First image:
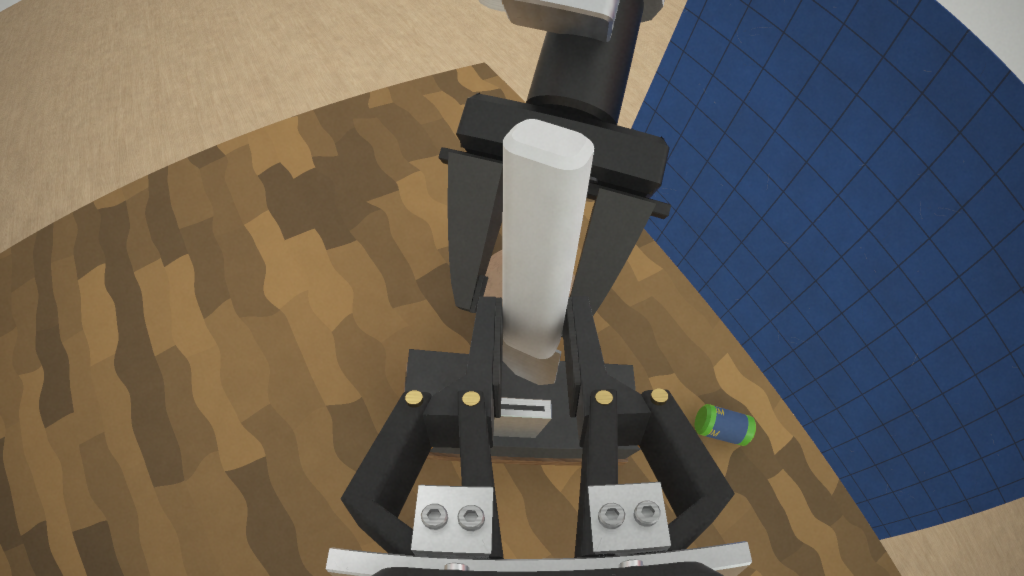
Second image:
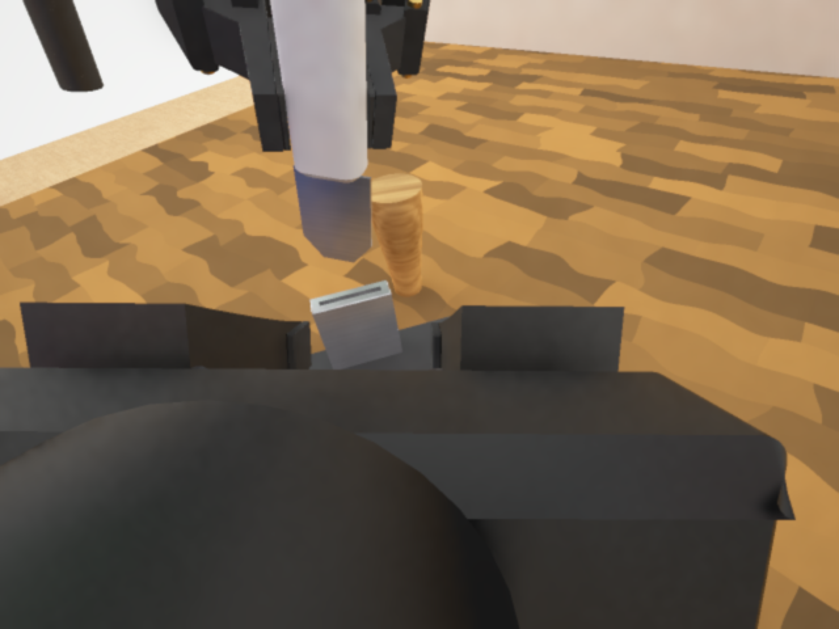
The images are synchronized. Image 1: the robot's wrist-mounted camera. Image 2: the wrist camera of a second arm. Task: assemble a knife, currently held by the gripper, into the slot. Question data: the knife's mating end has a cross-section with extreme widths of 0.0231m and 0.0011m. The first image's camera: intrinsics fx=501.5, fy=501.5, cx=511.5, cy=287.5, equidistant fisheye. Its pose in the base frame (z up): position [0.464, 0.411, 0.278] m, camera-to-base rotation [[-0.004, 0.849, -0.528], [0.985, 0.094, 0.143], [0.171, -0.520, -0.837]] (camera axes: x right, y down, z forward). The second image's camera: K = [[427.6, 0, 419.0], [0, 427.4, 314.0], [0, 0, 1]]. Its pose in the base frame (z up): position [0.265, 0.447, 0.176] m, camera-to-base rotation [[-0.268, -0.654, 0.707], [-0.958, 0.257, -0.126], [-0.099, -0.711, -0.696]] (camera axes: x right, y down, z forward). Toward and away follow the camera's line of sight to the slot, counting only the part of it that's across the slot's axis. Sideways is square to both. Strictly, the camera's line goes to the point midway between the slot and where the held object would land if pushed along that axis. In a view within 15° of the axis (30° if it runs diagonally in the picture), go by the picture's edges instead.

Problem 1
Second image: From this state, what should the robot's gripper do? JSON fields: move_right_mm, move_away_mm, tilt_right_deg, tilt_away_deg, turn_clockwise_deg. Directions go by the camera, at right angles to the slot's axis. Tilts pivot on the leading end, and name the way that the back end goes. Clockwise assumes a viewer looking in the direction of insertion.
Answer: {"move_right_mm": 0.2, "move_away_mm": 5.2, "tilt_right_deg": -9, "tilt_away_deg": 5, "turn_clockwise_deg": -27}
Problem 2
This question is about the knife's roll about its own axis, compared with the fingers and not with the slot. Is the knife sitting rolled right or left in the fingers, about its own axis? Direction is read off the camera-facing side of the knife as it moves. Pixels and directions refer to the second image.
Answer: Left
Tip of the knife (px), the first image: (527, 379)
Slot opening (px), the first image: (517, 407)
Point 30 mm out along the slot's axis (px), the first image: (531, 383)
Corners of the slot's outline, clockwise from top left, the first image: (490, 403), (544, 406), (544, 411), (490, 408)
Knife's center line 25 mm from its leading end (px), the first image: (530, 349)
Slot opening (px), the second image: (350, 296)
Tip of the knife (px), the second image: (339, 259)
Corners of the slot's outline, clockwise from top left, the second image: (318, 302), (380, 286), (381, 290), (319, 306)
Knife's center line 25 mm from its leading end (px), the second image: (333, 194)
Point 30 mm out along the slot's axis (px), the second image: (331, 230)
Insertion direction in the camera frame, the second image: [0.10, 0.71, 0.70]
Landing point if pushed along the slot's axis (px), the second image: (352, 304)
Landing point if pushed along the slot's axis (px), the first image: (518, 396)
